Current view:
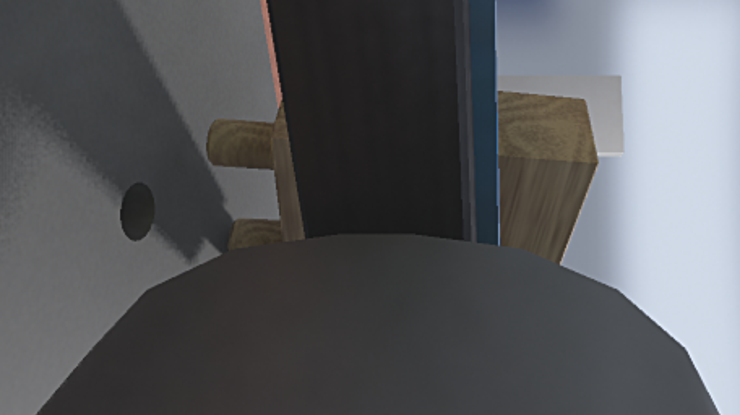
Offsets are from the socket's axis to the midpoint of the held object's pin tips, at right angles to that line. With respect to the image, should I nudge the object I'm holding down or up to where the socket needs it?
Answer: down
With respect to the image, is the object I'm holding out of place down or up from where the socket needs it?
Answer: up
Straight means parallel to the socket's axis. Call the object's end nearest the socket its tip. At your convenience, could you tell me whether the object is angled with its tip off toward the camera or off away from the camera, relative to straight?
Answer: Toward
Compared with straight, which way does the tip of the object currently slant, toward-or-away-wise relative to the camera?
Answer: Toward the camera
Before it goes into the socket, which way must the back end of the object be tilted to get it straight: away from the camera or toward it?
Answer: The back end must be tilted 10° toward the camera.
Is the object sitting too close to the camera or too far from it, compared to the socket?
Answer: Too far
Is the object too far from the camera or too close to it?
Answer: Too far from the camera, by 11.9 mm.
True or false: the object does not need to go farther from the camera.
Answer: True
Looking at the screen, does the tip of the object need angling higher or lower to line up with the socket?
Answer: Lower
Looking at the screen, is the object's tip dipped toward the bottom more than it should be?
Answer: No
